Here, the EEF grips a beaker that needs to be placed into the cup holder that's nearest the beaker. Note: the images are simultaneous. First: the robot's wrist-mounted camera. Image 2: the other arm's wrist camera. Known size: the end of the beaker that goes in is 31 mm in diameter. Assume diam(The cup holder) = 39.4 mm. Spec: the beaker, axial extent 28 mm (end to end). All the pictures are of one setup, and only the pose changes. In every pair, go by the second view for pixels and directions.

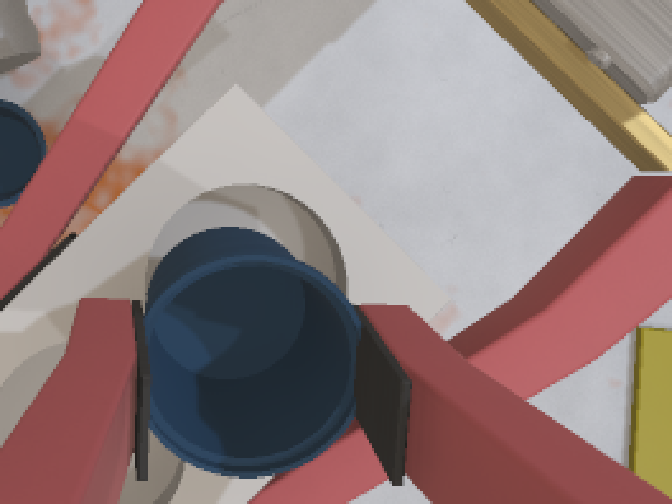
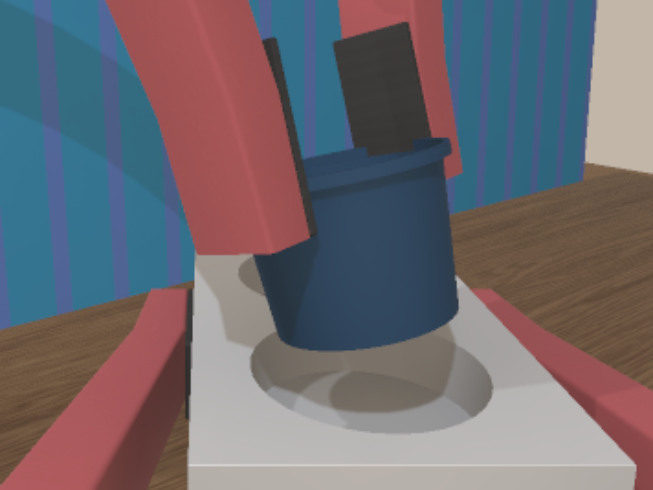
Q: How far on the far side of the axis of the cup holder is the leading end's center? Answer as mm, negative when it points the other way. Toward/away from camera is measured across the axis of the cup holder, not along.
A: +5.2
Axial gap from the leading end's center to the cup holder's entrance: 6.5 mm

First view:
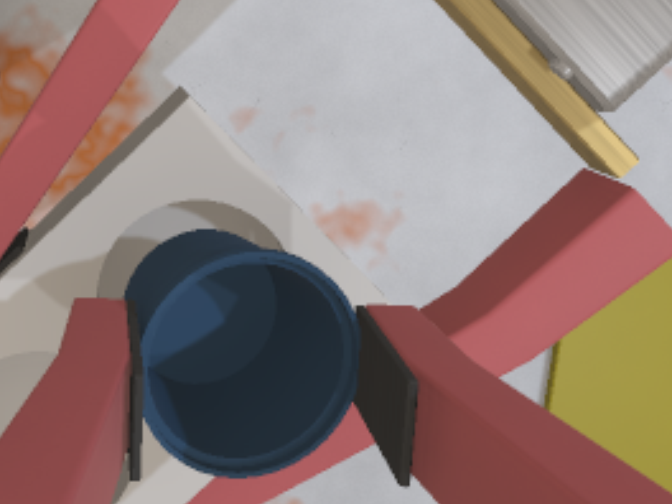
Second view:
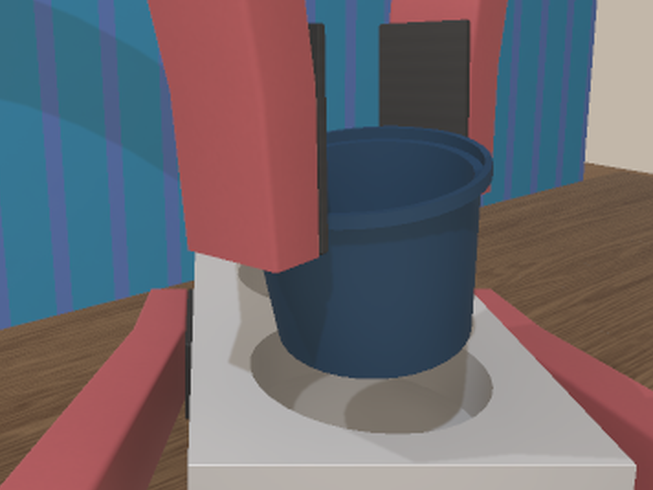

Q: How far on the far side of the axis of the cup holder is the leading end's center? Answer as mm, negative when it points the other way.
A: -0.3
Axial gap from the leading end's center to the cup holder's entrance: 8.3 mm

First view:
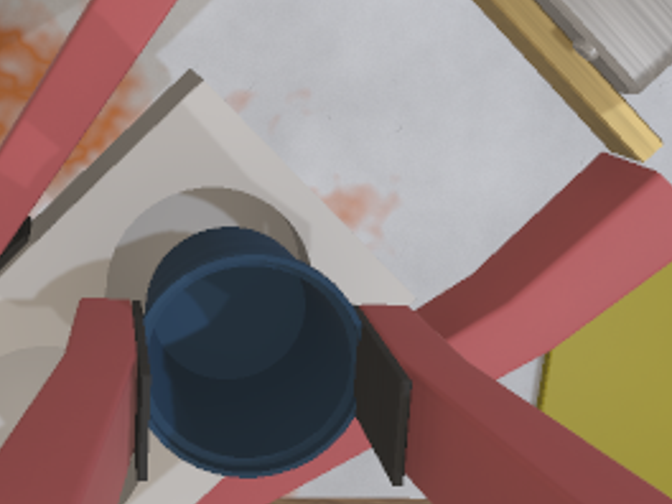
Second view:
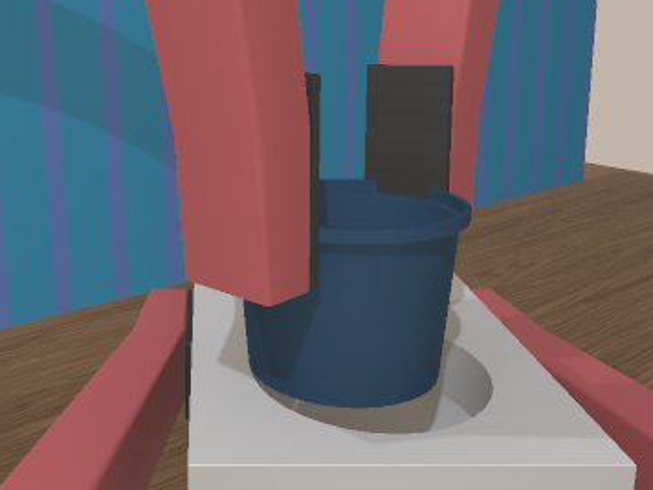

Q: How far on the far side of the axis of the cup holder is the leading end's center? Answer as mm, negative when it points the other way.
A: -1.2
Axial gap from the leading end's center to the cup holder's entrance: 0.9 mm

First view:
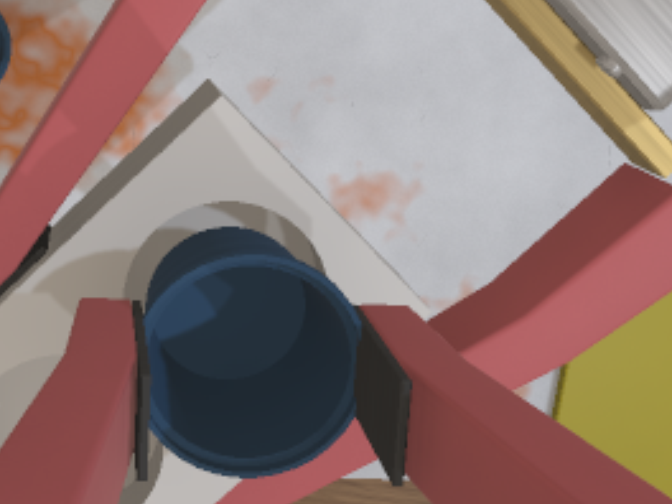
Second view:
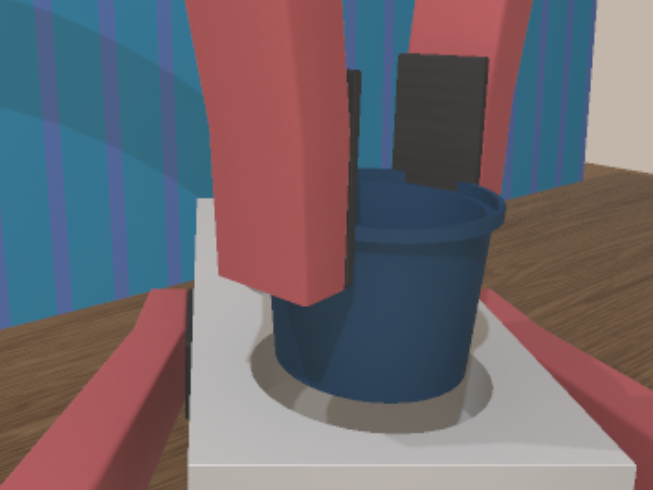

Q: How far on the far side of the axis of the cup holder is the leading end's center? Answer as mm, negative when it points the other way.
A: 0.0
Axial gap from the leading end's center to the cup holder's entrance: 2.3 mm
